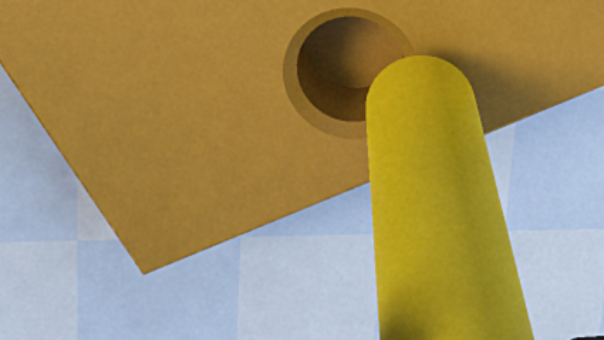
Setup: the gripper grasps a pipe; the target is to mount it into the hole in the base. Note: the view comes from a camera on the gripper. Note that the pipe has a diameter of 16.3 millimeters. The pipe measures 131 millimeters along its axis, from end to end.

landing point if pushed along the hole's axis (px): (420, 94)
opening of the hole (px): (351, 75)
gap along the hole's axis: 5.6 mm
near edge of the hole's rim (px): (350, 21)
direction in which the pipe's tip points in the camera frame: [-0.10, -0.58, 0.81]
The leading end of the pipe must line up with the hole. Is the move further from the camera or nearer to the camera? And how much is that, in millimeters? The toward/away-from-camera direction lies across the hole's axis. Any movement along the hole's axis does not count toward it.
2.7 mm nearer
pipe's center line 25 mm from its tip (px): (432, 183)
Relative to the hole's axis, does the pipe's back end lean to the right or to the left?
right
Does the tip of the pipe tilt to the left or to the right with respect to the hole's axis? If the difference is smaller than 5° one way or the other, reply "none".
none
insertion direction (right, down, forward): [-0.06, -0.59, 0.80]
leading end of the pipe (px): (420, 109)
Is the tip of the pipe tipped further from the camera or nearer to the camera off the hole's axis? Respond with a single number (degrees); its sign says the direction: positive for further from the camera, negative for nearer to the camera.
1
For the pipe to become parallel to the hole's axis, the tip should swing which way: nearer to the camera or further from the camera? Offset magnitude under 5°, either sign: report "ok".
ok
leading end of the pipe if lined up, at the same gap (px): (350, 90)
